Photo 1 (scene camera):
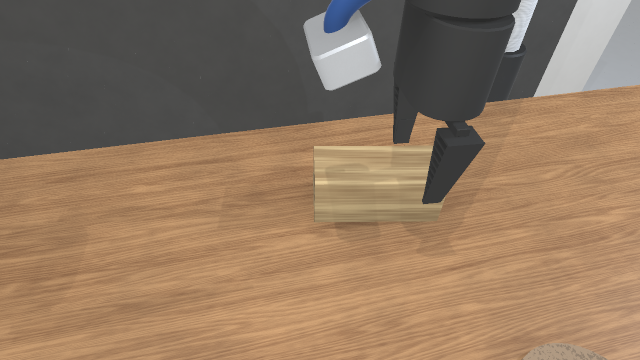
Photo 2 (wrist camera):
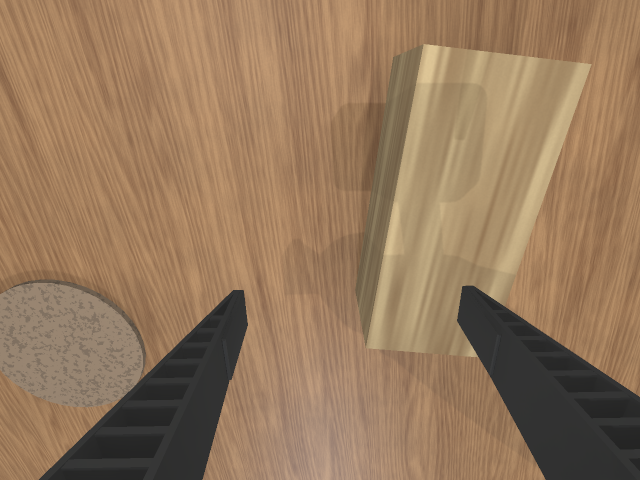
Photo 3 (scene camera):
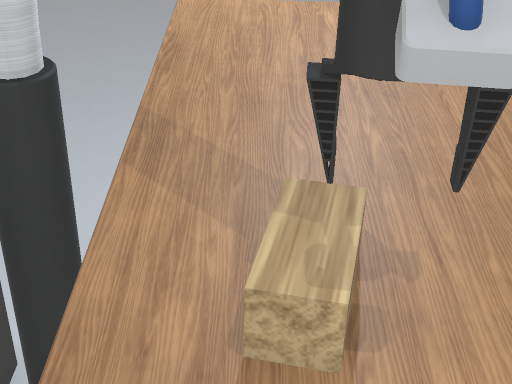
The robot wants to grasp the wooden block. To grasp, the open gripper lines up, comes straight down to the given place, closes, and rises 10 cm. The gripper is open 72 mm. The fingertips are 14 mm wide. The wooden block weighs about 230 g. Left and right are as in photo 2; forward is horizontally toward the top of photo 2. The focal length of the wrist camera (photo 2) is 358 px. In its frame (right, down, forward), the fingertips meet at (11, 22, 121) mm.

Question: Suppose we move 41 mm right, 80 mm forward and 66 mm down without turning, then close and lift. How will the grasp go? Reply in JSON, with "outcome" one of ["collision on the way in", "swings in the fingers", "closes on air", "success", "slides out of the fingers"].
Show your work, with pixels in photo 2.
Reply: Open fingertips: (357, 59) and (528, 55)
Their height above the table: 18 mm
Way in: a finger hits the wooden block at (579, 69).
Answer: {"outcome": "collision on the way in"}

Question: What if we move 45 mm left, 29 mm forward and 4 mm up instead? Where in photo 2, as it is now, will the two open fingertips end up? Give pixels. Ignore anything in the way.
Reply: (82, 233) and (325, 228)

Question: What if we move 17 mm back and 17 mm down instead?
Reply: (257, 320) and (436, 316)

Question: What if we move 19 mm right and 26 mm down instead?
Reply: (305, 271) and (483, 268)

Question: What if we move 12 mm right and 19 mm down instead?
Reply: (287, 280) and (473, 276)

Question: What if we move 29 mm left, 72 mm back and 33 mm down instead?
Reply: (212, 392) and (355, 389)

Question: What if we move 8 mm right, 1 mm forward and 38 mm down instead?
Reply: (281, 256) and (447, 252)

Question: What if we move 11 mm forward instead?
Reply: (243, 278) and (464, 273)
